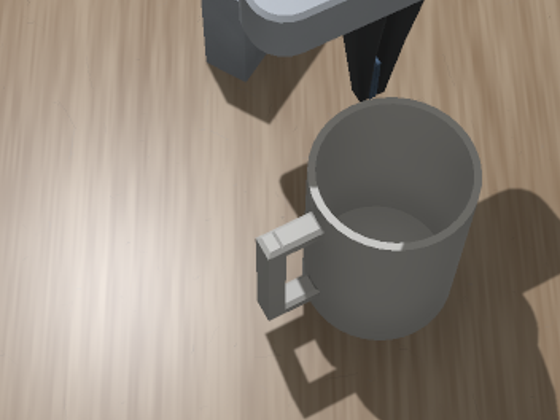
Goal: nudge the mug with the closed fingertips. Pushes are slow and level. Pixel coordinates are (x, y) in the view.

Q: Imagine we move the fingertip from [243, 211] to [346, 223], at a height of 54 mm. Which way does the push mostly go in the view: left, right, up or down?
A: right

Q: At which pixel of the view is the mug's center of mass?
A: [372, 236]

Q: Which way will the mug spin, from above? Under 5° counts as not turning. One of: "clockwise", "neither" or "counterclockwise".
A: neither
